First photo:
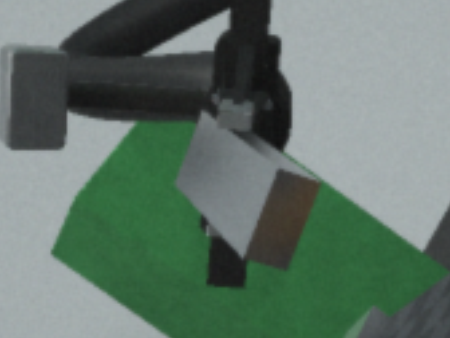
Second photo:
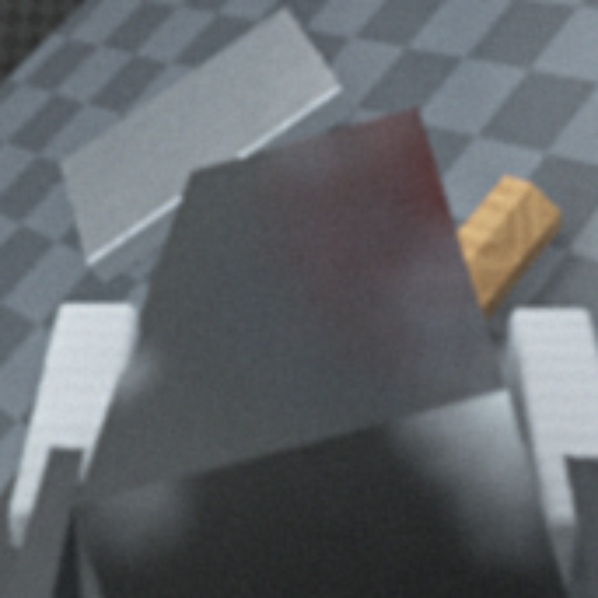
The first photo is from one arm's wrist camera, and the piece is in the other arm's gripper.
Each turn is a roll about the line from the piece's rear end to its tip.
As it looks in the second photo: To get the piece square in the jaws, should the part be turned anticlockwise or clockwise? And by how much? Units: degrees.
clockwise, 16°
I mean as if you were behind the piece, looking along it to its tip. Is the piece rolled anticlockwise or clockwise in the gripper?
anticlockwise
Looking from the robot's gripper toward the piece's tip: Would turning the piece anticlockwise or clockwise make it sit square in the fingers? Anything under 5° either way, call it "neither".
clockwise
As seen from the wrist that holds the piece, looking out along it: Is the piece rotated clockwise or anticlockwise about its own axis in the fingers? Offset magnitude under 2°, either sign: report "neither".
anticlockwise
